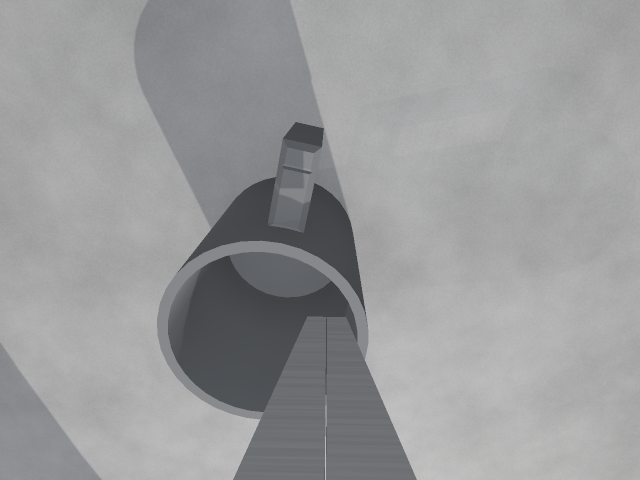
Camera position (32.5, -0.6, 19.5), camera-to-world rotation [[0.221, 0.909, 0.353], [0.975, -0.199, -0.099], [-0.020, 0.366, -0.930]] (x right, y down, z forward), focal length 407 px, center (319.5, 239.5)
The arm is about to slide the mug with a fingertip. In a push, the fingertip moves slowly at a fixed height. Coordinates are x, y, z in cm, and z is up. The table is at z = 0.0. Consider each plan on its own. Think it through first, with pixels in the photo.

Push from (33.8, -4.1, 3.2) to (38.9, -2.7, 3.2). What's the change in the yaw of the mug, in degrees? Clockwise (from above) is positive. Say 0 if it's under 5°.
Center of mass: (282, 260)
Path: (249, 134) to (314, 246)
Looking along the push, its line passes 1.4 cm left of the center of mass.
Pushing on the left turns it clockwise.
Answer: 27

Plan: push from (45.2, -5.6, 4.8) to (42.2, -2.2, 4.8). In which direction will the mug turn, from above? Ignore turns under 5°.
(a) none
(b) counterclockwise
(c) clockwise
Center of mass: (282, 260)
Path: (280, 394) to (341, 327)
Looking along the push, its line passes 3.6 cm right of the center of mass.
Pushing on the right turns it counterclockwise.
Answer: b

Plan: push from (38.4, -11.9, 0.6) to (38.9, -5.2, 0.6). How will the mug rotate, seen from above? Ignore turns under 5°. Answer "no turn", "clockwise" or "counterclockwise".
Center of mass: (282, 260)
Path: (137, 251) to (266, 236)
Looking along the push, its line passes 0.1 cm left of the center of mass.
That leaves almost no lever to turn it.
Answer: no turn
